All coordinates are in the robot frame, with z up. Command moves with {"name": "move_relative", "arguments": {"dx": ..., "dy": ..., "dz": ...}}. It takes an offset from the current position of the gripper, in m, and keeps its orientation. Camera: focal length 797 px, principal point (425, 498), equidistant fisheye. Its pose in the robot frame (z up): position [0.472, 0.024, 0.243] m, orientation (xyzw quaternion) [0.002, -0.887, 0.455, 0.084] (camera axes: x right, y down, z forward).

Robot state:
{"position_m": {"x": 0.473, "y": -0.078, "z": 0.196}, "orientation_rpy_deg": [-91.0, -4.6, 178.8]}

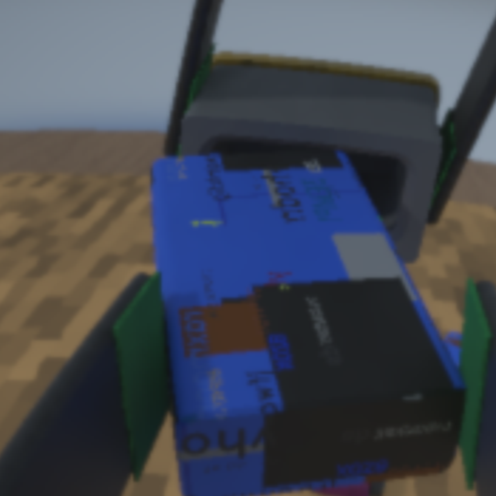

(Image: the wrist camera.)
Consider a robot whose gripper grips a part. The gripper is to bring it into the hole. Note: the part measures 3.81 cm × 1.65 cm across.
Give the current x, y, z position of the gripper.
{"x": 0.473, "y": -0.078, "z": 0.196}

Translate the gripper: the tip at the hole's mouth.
{"name": "move_relative", "arguments": {"dx": -0.011, "dy": -0.007, "dz": -0.001}}
